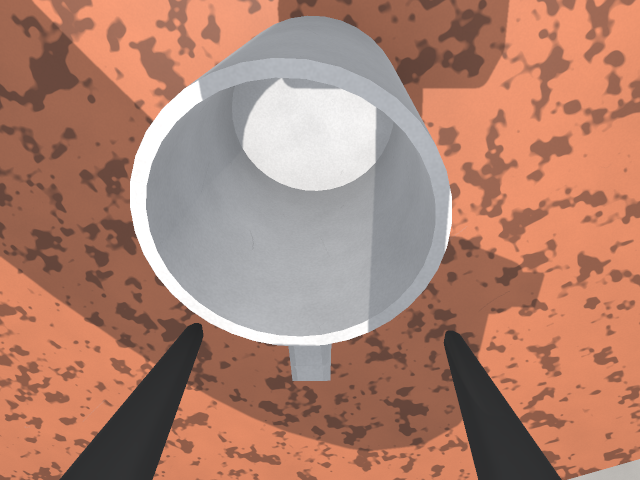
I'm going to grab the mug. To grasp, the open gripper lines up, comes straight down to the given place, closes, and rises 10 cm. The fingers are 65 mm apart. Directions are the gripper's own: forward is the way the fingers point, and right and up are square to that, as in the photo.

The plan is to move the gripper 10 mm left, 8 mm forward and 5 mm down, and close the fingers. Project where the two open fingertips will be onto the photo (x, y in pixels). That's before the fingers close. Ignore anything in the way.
(179, 325) and (402, 332)

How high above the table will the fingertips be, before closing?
82 mm

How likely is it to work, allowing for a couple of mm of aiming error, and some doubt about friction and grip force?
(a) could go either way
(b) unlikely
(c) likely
a
